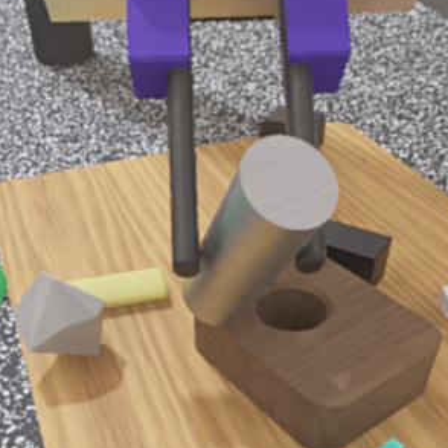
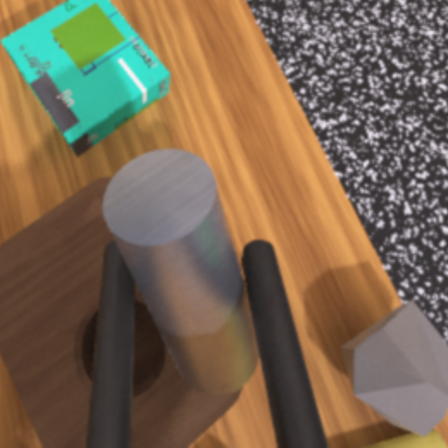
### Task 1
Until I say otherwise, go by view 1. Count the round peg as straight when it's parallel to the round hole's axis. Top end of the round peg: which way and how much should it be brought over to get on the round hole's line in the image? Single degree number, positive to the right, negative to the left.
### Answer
-18°
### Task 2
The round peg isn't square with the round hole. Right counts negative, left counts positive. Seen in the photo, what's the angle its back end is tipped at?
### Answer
-18°
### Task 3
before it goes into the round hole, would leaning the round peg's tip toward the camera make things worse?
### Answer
no
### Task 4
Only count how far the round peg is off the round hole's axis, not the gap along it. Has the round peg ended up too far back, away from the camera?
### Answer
No
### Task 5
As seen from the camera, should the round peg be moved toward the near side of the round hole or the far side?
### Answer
far
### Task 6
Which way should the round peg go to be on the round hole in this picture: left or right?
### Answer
right
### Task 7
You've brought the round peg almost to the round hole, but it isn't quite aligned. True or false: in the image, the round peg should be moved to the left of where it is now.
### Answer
False
